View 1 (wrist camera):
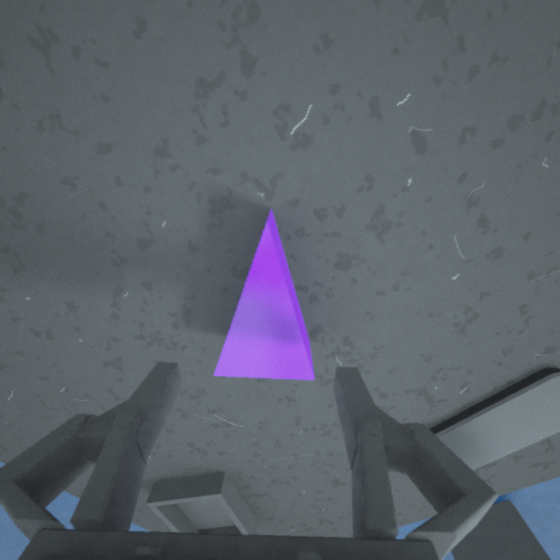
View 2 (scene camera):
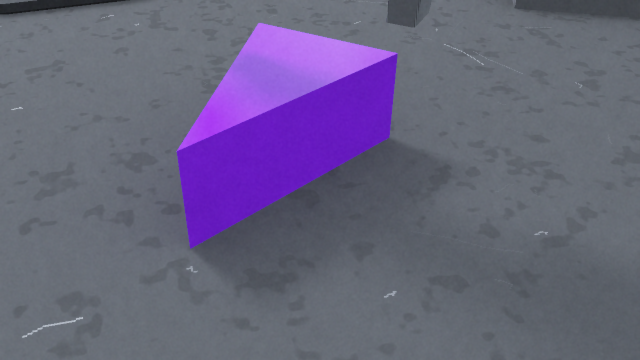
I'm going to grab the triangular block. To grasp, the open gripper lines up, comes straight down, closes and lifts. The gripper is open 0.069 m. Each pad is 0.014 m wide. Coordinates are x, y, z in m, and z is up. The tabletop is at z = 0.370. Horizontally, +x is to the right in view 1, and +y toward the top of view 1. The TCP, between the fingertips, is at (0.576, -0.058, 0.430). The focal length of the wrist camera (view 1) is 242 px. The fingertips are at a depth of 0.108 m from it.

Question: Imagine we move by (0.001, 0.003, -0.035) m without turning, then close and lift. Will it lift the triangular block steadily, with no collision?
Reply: Yes.
